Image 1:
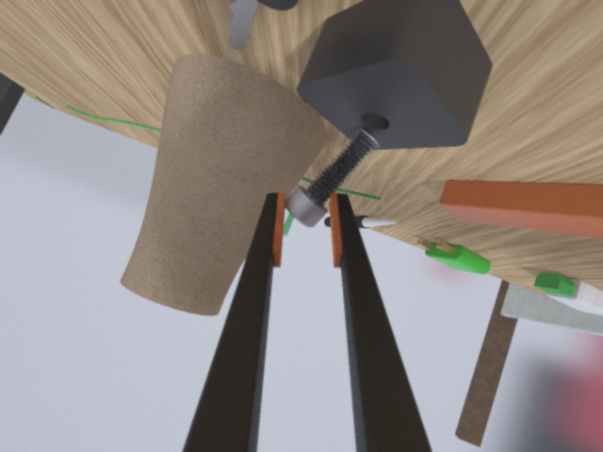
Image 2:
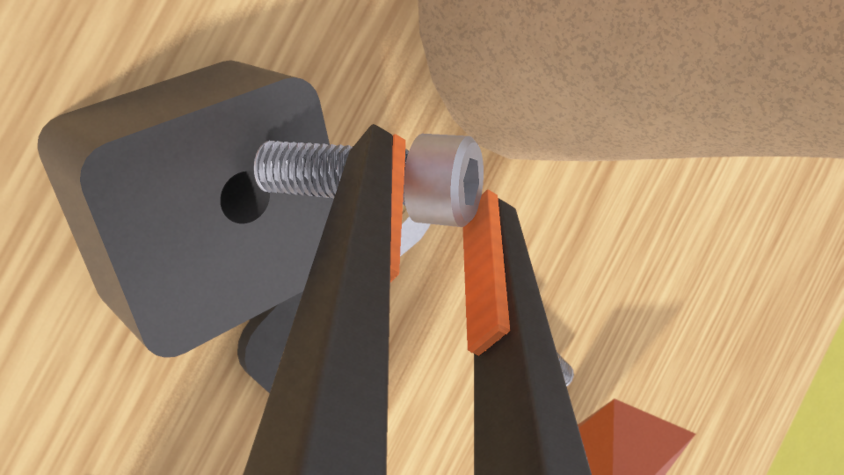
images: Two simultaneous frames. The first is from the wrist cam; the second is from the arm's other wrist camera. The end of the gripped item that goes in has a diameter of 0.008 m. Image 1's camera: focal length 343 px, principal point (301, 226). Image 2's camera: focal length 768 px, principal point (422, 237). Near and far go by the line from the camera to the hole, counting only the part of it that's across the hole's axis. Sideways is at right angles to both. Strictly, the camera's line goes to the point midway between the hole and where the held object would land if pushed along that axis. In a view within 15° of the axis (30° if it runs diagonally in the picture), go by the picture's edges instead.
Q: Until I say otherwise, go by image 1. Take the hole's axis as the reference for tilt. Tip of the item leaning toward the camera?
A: Yes
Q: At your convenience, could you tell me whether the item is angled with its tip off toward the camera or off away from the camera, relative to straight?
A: Toward
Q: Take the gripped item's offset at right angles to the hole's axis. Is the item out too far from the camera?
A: Yes
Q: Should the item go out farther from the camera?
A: No
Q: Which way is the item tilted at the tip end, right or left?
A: Right
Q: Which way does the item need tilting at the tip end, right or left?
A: Left
